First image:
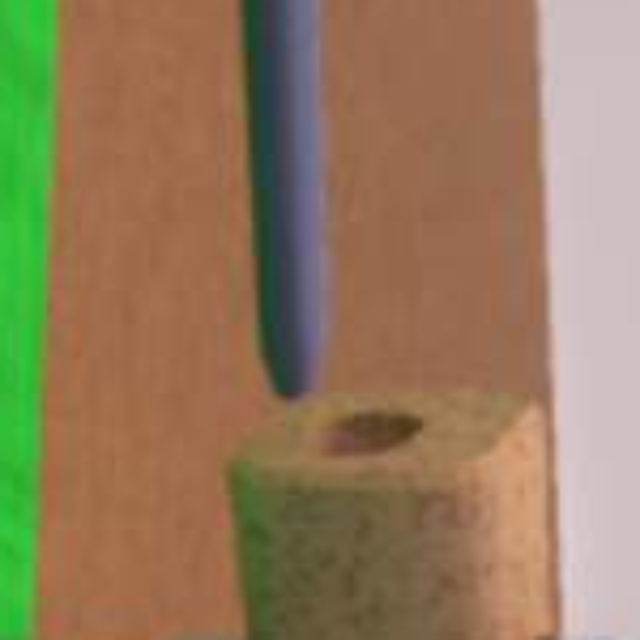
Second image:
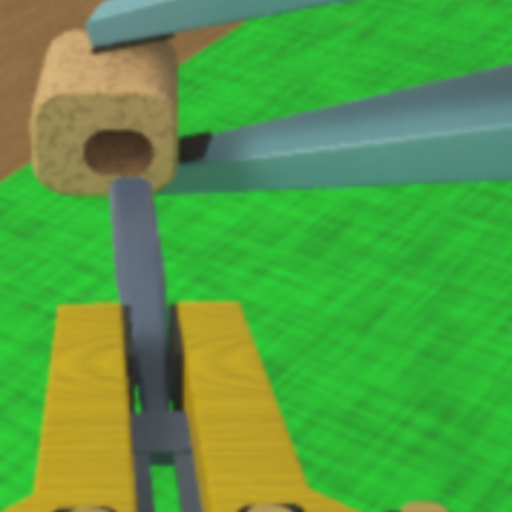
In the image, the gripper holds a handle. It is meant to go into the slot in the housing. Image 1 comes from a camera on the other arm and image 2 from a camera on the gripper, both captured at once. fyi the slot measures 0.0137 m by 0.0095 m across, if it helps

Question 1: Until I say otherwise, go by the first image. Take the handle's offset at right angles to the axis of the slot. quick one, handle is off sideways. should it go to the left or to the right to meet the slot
to the right
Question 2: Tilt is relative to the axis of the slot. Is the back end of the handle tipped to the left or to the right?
right
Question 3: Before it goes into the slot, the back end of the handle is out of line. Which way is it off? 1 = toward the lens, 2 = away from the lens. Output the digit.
1
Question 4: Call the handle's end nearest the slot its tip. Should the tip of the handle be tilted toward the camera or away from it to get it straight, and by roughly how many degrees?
Toward the camera, 5°
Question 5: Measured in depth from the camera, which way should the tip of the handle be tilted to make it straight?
Toward the camera
